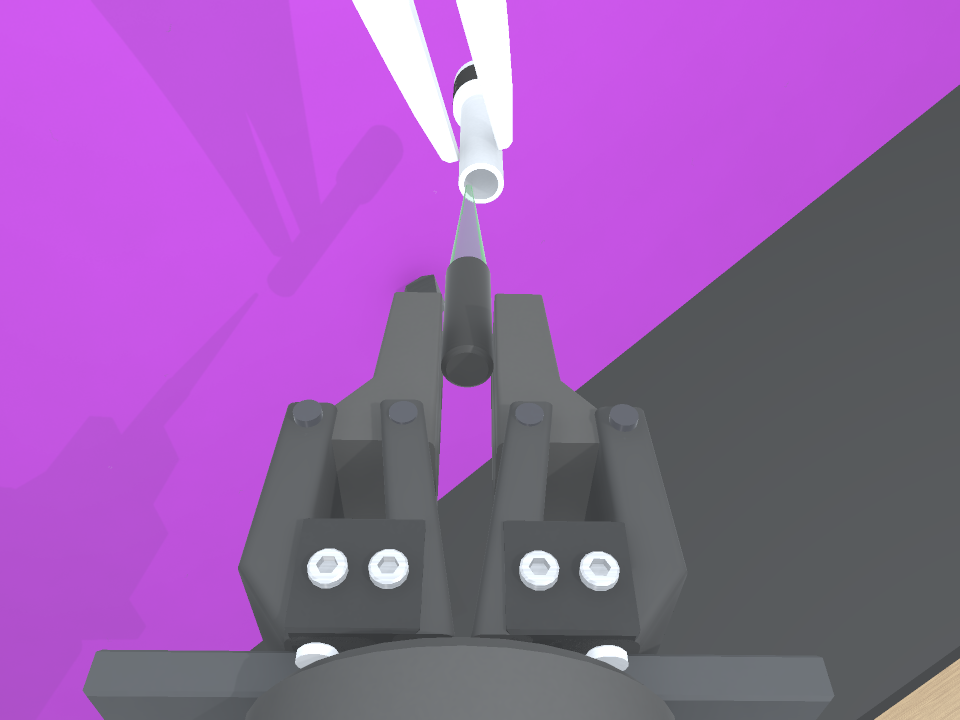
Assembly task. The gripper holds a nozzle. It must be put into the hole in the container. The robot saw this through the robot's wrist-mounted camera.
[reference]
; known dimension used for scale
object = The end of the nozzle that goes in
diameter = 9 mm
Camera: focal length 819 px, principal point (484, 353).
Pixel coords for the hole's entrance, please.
(481, 184)

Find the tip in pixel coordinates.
(468, 187)

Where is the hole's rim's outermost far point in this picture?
(481, 199)

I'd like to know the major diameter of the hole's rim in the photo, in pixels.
34 px

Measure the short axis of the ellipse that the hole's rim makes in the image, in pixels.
31 px

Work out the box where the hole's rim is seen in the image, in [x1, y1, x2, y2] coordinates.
[464, 168, 498, 199]

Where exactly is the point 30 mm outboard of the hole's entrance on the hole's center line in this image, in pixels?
(481, 241)

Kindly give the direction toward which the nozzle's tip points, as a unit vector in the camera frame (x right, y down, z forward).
[-0.01, -0.58, 0.81]

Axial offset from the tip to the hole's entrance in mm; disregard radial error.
9.7 mm

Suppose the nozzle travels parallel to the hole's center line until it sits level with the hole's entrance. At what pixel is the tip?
(469, 170)

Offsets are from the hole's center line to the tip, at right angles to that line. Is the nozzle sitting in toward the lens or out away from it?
in

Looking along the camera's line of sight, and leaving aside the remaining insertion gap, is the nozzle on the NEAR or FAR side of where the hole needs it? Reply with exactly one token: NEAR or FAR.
NEAR

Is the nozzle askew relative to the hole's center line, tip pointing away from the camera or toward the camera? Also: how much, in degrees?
Away, 5 degrees

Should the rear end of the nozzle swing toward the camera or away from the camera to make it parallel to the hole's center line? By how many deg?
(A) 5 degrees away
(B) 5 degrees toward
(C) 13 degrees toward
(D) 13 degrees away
A

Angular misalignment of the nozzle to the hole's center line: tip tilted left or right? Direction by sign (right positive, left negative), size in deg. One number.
0
